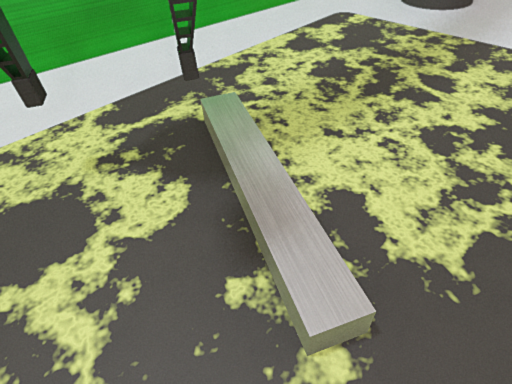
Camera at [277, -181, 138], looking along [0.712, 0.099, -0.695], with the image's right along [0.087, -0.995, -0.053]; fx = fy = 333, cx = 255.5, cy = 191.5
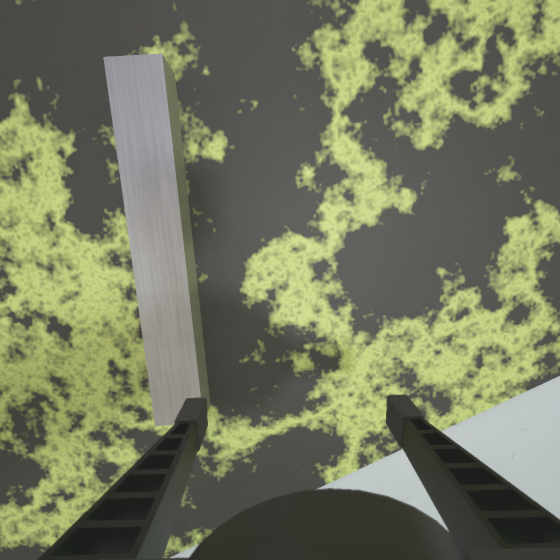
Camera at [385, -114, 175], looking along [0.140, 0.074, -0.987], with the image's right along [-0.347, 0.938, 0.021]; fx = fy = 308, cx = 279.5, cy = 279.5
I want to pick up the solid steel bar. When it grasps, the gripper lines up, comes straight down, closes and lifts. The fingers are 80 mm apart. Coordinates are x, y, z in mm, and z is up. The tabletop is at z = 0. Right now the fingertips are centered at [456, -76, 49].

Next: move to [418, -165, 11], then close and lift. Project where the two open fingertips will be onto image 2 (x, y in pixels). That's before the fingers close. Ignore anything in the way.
[85, 256] and [237, 255]

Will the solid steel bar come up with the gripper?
Yes.
